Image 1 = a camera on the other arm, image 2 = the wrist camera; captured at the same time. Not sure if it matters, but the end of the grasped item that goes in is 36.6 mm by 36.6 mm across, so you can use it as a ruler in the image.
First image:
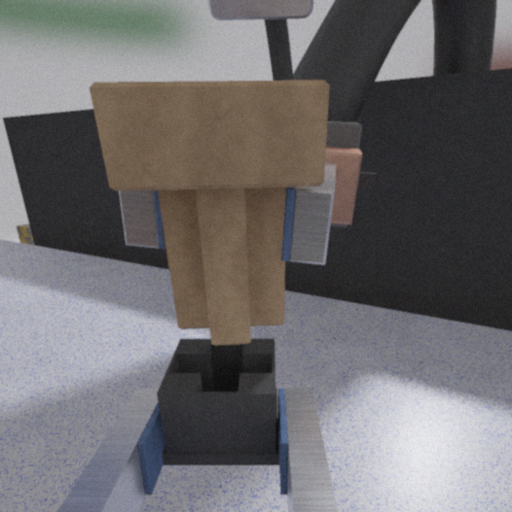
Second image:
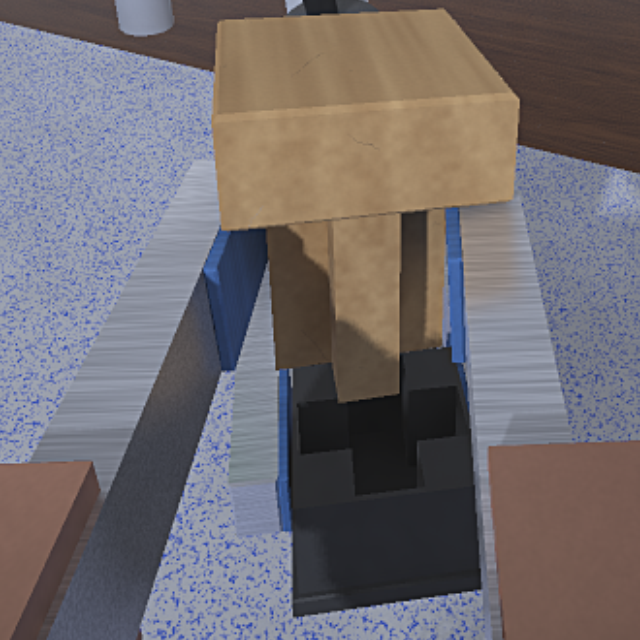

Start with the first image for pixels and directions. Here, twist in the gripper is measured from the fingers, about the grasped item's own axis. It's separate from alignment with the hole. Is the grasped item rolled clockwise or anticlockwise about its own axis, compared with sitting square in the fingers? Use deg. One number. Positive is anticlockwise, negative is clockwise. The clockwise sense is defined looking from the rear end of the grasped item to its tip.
13
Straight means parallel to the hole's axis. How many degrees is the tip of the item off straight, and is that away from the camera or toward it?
2°, away from the camera
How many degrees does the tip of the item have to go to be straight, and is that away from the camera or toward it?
2°, toward the camera
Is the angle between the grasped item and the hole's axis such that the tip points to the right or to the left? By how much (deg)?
1° right
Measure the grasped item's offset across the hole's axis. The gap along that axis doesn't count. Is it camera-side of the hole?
Yes.
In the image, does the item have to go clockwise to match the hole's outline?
Yes.
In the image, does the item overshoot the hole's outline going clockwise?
No.
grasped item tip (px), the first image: (232,320)
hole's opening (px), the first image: (222,363)
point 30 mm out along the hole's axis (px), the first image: (217,290)
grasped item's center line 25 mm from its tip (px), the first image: (227,252)
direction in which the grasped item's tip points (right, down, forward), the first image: [0.01, 0.86, 0.52]
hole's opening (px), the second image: (381,418)
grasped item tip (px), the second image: (356,343)
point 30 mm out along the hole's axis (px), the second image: (379,317)
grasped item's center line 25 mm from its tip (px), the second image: (354,249)
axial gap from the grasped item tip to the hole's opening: 20 mm
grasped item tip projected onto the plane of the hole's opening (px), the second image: (358,408)
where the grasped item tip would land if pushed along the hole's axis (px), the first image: (234,367)
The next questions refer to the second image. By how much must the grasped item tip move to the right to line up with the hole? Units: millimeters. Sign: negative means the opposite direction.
5
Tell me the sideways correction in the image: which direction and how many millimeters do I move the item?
Right, 5 mm
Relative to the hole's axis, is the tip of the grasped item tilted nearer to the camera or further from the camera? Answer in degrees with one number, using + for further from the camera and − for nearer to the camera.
-2
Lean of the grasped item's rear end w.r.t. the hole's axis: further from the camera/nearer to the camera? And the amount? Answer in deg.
2° further
